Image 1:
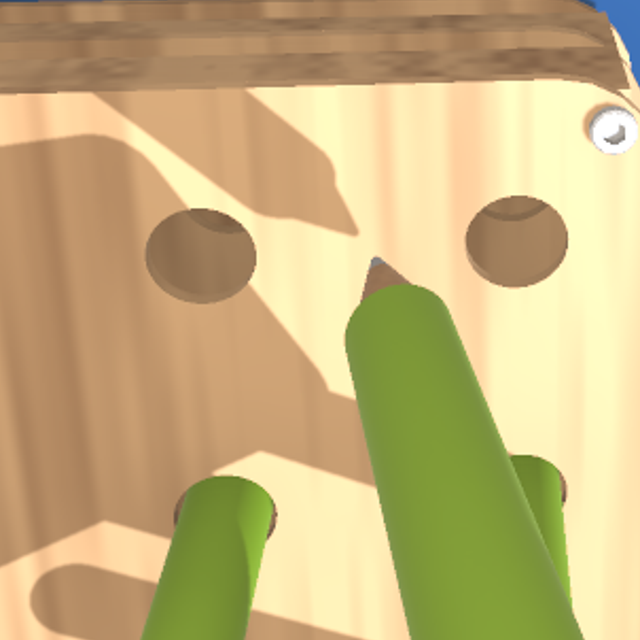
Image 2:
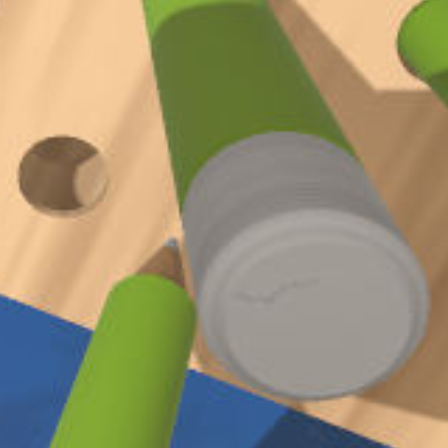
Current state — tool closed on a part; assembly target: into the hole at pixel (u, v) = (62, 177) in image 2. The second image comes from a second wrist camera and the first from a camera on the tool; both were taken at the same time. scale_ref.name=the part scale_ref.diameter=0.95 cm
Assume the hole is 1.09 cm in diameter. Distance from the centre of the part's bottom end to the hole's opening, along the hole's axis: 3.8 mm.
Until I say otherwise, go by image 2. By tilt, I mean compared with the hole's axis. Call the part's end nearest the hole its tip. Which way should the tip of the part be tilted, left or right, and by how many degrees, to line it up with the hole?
Left, 12.3 degrees
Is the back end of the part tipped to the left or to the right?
left
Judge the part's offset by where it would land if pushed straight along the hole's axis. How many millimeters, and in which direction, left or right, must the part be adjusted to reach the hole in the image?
12.4 mm, left
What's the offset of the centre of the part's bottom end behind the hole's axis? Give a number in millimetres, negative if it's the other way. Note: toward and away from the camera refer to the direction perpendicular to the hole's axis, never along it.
7.0
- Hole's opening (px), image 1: (516, 242)
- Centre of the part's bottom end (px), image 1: (375, 260)
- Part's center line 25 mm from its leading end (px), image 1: (414, 382)
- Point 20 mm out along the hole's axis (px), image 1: (524, 349)
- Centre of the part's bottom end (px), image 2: (173, 240)
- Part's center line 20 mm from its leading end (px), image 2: (144, 334)
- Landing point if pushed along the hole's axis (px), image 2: (171, 225)
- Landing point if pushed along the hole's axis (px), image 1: (378, 242)
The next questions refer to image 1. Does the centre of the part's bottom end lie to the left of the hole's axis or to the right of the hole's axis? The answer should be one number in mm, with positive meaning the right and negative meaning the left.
-14.2
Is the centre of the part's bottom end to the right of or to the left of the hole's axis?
Left
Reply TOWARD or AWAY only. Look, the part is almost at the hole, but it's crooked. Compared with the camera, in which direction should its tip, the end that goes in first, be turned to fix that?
TOWARD
